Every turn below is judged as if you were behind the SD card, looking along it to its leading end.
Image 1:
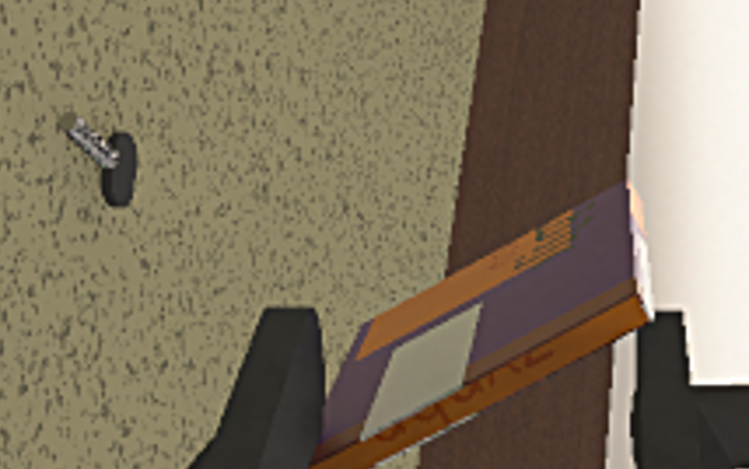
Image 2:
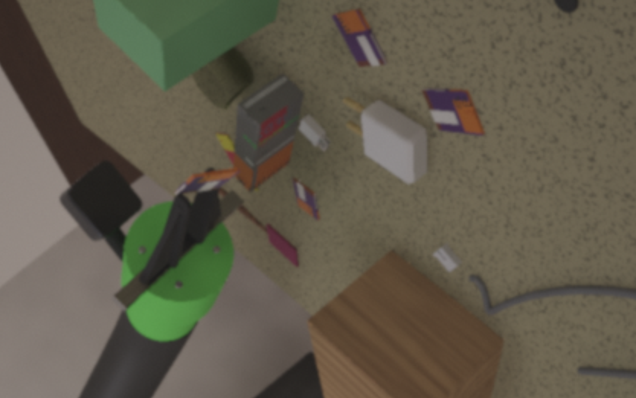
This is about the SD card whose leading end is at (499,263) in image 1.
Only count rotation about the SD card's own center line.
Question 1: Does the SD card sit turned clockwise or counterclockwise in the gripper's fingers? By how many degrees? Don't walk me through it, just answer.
Counterclockwise, 29.5°
